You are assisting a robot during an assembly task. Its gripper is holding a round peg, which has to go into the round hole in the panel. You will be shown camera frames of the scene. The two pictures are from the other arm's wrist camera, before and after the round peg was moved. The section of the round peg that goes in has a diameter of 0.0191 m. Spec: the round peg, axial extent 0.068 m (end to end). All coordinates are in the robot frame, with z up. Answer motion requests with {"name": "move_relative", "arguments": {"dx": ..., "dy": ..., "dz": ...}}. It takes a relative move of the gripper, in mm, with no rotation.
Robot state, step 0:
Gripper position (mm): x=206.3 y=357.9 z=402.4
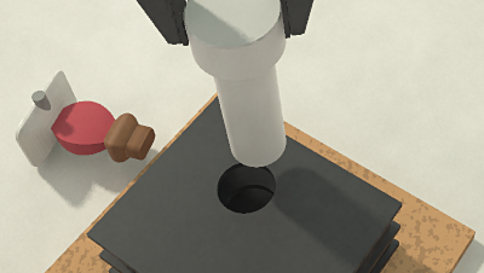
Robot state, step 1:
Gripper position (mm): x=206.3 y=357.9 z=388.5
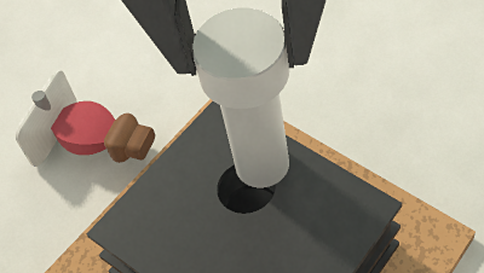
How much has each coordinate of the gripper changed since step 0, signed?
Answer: x=0.0 y=0.0 z=-13.9

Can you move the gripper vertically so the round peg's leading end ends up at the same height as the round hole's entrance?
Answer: {"name": "move_relative", "arguments": {"dx": 0.0, "dy": 0.0, "dz": -0.1}}

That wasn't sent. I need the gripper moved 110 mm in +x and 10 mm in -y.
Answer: {"name": "move_relative", "arguments": {"dx": 110.0, "dy": -10.0, "dz": 0.0}}
